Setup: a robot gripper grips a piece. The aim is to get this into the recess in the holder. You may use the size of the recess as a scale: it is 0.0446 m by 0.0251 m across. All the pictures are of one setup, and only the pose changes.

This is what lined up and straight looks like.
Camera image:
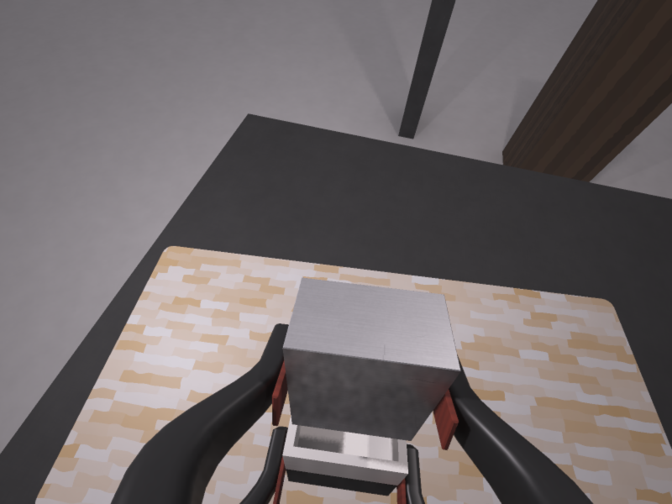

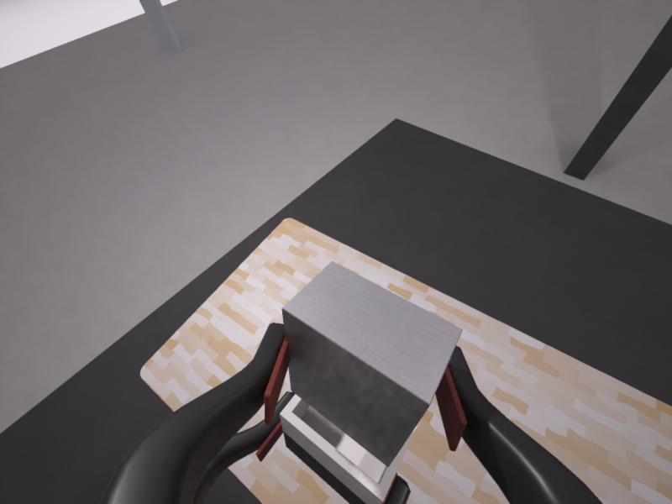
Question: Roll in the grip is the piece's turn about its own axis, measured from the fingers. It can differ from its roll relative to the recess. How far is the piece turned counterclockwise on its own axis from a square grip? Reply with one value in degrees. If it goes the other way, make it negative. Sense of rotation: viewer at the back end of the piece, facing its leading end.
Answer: -29
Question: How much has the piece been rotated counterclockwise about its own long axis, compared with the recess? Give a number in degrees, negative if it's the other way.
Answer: 0
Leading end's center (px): (353, 398)
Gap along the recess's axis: 21 mm

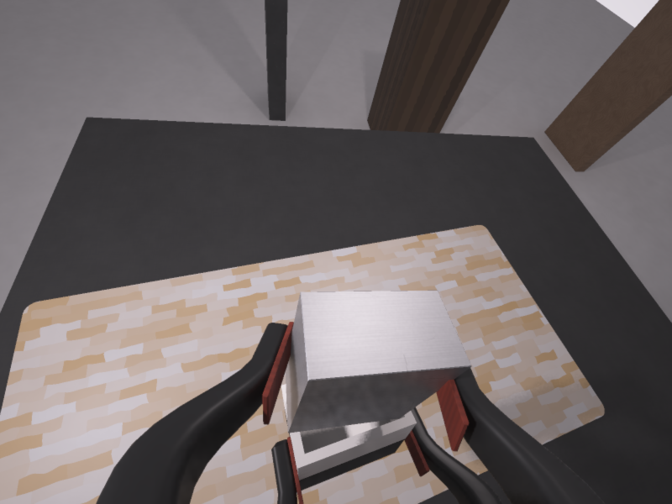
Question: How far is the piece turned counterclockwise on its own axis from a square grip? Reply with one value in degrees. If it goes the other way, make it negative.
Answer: +16
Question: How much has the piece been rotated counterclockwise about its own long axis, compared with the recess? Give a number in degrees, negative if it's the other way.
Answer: -9
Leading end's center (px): (341, 391)
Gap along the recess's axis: 15 mm
